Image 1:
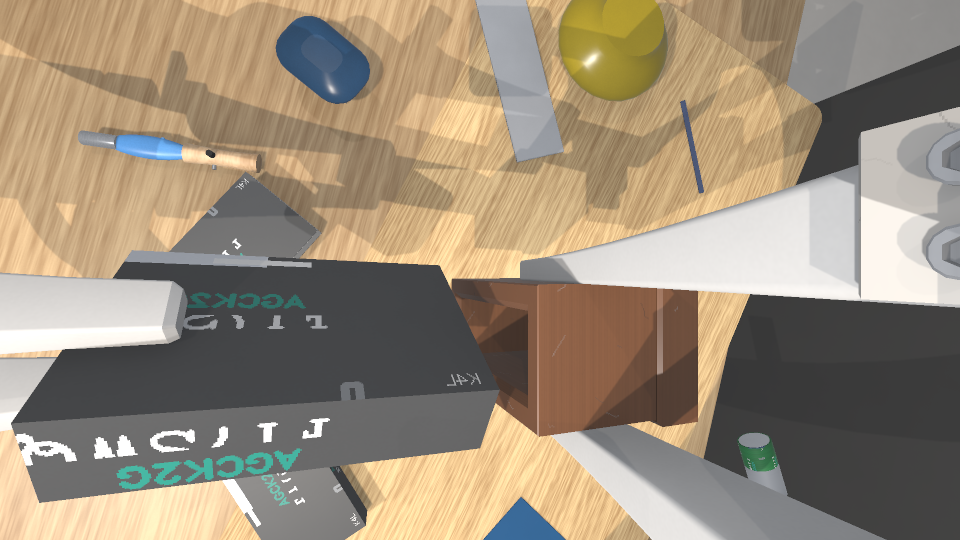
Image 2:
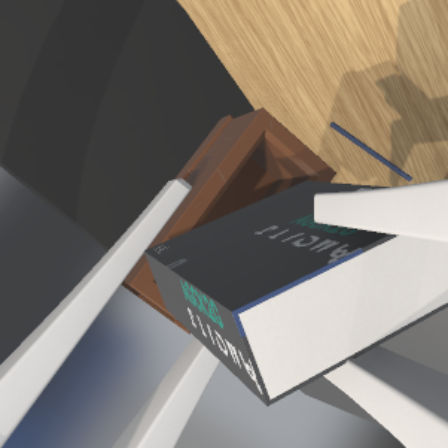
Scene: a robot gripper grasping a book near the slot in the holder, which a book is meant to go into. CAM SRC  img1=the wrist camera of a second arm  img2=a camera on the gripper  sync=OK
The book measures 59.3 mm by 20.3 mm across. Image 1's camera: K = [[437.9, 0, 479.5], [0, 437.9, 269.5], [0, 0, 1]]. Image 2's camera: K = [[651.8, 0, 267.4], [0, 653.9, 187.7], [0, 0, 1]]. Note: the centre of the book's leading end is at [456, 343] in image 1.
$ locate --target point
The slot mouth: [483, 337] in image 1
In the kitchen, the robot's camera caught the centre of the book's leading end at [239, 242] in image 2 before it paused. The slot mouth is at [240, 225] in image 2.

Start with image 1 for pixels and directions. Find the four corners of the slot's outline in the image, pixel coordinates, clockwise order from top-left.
[456, 297], [524, 311], [524, 398], [456, 355]
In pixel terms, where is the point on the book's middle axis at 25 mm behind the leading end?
[372, 345]
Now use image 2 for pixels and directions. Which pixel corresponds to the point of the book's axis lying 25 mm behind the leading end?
[267, 253]
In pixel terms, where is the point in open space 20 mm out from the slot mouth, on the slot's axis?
[260, 227]
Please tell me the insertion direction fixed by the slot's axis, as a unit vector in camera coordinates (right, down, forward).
[-0.37, 0.03, 0.93]
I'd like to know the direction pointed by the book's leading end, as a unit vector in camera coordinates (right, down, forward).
[-0.37, -0.04, 0.93]
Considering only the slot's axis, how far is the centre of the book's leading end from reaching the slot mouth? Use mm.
11 mm
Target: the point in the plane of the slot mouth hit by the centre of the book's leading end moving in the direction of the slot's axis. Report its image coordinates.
[228, 241]
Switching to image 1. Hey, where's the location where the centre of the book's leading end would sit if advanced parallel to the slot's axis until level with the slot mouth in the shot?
[491, 341]
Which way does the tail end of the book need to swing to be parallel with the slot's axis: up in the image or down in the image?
Down
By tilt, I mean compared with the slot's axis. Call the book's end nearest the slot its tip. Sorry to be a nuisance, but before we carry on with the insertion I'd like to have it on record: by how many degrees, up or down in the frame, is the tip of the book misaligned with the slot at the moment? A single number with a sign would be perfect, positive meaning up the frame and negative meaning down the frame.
-2°
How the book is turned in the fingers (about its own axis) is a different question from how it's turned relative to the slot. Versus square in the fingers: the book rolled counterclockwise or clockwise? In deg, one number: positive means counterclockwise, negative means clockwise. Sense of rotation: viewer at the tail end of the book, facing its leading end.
22
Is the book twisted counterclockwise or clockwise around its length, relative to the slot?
Clockwise
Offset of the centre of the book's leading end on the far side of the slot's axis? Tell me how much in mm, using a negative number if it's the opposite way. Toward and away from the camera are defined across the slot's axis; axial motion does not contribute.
-7
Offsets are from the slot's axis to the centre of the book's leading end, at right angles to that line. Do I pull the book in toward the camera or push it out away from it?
Push it out away from the camera, 7 mm.
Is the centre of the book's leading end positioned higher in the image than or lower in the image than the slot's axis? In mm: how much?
1 mm lower
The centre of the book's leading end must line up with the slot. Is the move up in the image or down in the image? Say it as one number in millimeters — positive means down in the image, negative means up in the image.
-1
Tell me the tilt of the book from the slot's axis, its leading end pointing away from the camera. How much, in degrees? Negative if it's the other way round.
3
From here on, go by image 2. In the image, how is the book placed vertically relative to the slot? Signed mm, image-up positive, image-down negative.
-6 mm
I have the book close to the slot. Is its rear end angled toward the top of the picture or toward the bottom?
Bottom
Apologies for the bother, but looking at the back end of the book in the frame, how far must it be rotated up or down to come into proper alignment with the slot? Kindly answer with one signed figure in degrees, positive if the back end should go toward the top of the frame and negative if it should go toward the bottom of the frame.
+4°
